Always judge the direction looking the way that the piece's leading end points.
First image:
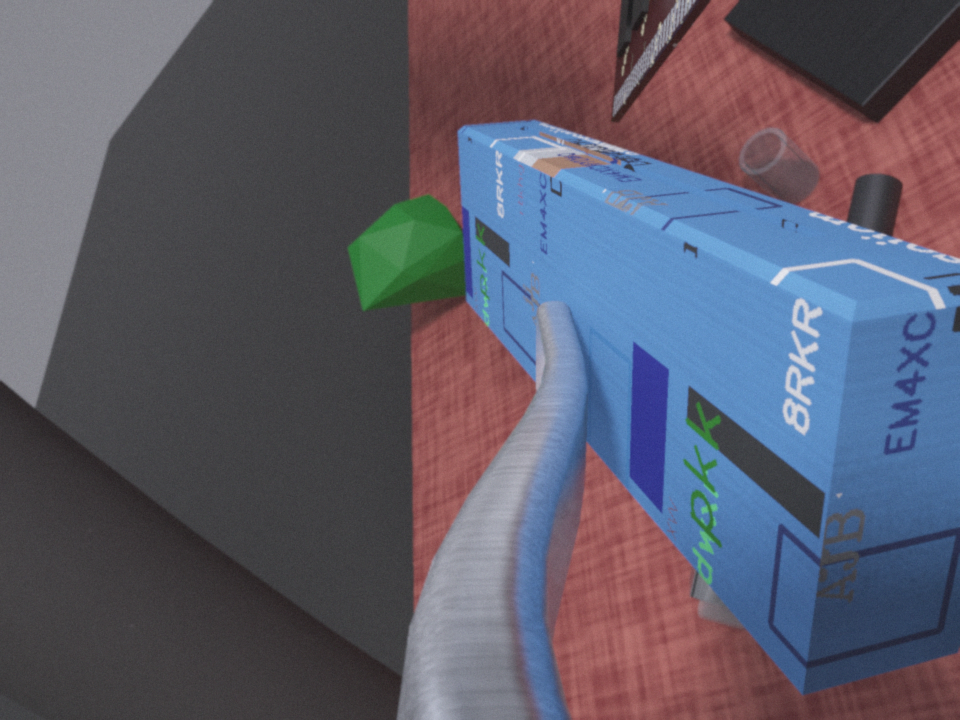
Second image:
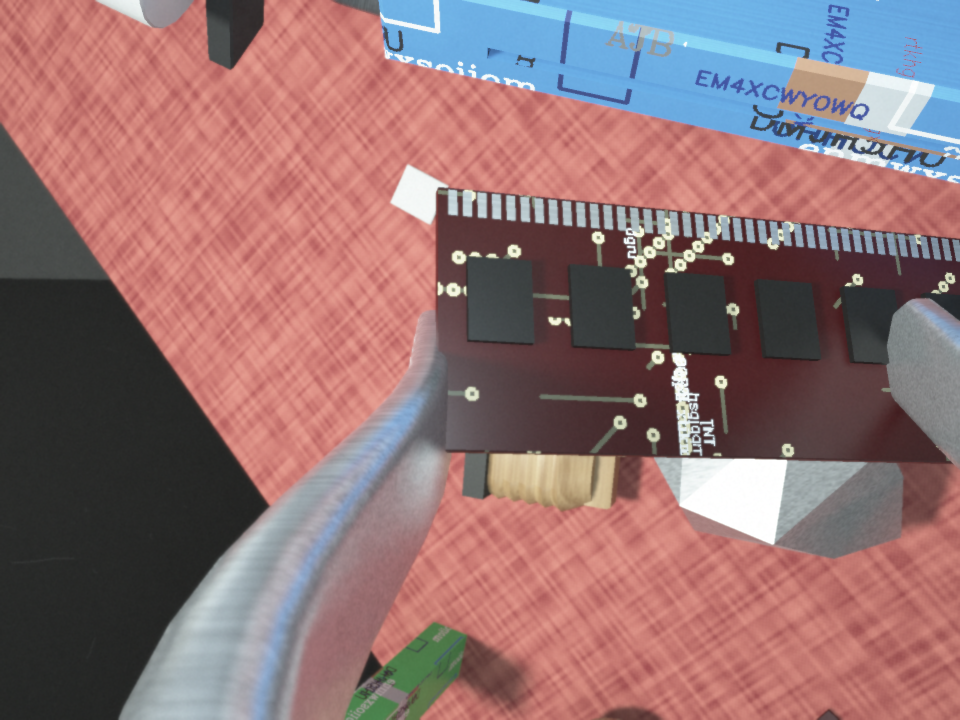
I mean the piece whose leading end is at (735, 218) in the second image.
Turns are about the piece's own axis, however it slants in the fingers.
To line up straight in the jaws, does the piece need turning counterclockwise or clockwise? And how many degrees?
16° counterclockwise
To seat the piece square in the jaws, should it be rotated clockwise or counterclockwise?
Counterclockwise
